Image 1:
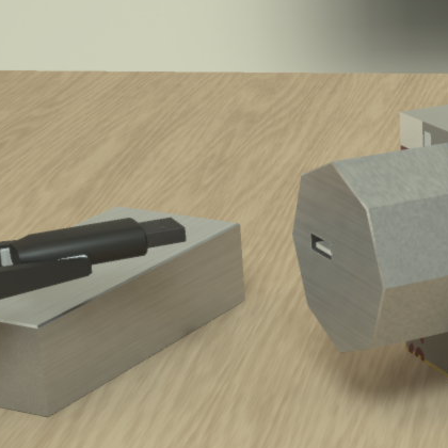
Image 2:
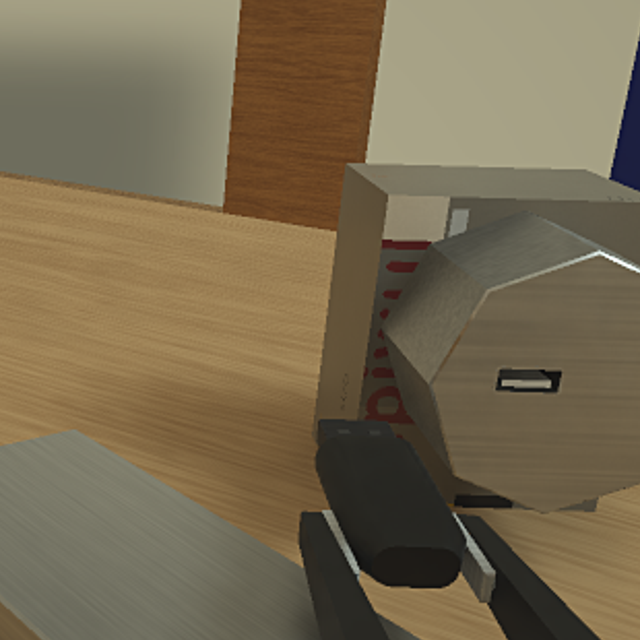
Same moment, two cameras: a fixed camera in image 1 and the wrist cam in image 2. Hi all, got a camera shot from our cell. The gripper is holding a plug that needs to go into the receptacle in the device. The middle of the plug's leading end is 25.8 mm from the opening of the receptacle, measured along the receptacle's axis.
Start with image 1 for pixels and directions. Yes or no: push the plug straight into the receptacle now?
No. Swing the plug's rear end 2° closer to the camera, pivoting on its leading end. Shift the plug 12 mm down in the image and 39 mm closer to the camera. Then slide it straight in.
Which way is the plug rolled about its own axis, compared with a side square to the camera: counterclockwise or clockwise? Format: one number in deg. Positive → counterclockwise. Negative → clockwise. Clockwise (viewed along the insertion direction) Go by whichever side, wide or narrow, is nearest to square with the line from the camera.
-17
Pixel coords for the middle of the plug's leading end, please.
(178, 229)
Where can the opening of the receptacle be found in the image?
(321, 246)
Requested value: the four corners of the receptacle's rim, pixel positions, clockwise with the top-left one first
(310, 232), (330, 244), (331, 260), (311, 248)
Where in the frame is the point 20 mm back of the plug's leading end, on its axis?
(111, 240)
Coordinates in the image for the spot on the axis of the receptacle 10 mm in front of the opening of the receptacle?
(288, 252)
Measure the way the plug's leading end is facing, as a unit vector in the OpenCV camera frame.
[0.87, -0.20, 0.45]
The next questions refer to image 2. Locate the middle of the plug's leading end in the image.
(351, 431)
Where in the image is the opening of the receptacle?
(528, 380)
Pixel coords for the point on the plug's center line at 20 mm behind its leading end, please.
(375, 480)
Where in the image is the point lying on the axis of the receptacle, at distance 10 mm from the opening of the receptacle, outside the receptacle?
(548, 399)
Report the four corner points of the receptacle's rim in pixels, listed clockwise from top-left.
(499, 368), (562, 370), (557, 393), (495, 391)
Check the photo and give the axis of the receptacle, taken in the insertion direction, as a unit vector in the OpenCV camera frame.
[0.03, -0.37, 0.93]
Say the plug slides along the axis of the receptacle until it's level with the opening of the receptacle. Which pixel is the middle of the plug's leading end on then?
(321, 380)
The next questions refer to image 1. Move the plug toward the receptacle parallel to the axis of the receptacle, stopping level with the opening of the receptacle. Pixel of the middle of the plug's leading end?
(260, 214)
